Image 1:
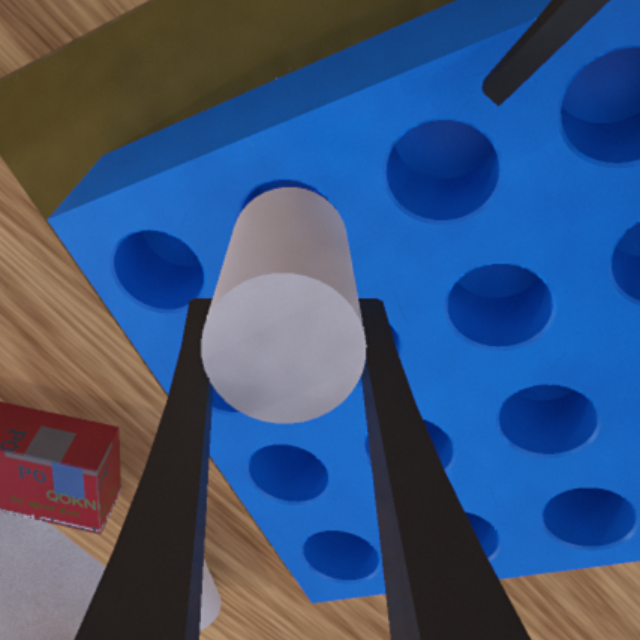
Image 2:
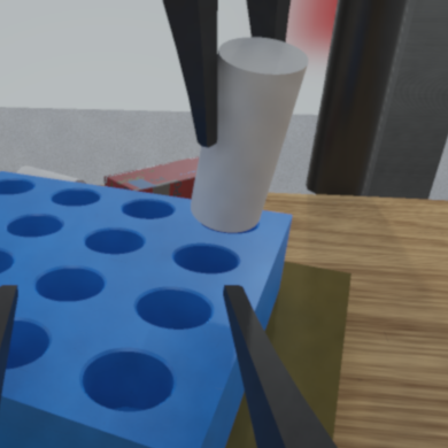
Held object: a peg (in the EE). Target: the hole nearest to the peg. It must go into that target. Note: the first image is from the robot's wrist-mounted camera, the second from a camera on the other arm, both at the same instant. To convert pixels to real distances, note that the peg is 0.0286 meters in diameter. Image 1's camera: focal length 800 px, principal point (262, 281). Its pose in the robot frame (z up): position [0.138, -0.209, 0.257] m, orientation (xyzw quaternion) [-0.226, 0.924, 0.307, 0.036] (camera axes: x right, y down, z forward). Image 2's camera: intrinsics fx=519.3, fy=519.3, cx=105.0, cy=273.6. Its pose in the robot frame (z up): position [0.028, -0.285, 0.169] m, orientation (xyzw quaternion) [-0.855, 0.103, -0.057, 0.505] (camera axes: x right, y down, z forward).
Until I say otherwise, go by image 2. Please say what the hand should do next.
Tilt the peg's back end 6° left and 16° farther from the camera, pivoting on its tip. Shift the peg 6.1 mm left and 12.1 mm farther from the camera. Then guide it straight in.
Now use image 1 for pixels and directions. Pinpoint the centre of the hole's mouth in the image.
(288, 227)
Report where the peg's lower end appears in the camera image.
(289, 243)
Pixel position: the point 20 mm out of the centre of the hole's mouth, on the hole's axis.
(274, 264)
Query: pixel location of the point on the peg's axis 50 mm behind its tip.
(285, 320)
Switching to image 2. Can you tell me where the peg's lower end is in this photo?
(225, 209)
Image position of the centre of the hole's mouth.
(205, 257)
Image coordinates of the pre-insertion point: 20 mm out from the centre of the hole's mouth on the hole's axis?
(209, 217)
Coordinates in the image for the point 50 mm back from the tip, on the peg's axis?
(253, 94)
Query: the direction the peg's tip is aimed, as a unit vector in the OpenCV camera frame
[-0.03, 0.70, 0.72]
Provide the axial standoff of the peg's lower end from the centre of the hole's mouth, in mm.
28.8 mm
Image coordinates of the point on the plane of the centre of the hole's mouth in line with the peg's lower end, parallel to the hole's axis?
(218, 271)
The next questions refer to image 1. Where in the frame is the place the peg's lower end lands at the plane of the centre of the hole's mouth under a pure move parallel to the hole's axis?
(308, 190)
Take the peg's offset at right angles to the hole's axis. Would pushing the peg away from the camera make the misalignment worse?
No
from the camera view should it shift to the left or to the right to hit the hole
to the left
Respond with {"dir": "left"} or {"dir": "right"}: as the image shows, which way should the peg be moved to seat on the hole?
{"dir": "left"}
